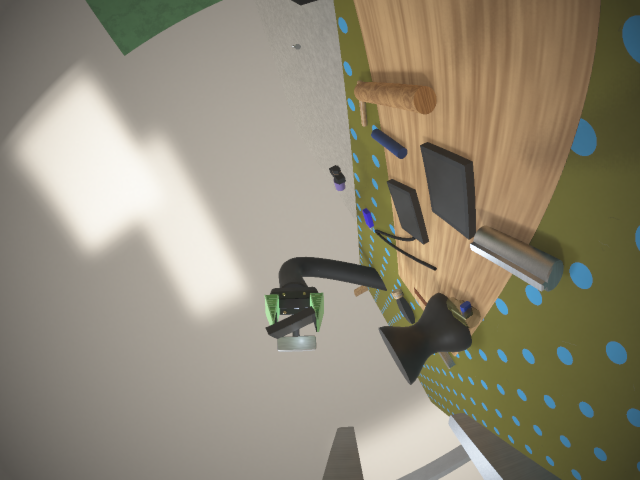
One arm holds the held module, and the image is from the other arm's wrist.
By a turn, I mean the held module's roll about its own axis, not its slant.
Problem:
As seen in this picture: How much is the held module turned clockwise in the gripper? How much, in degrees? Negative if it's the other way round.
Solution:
-23
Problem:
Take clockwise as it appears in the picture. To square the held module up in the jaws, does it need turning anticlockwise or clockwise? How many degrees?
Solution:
23° clockwise
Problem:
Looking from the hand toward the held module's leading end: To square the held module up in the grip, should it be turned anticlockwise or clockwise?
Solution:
Anticlockwise
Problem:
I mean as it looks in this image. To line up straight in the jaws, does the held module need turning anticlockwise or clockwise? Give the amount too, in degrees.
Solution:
23° clockwise
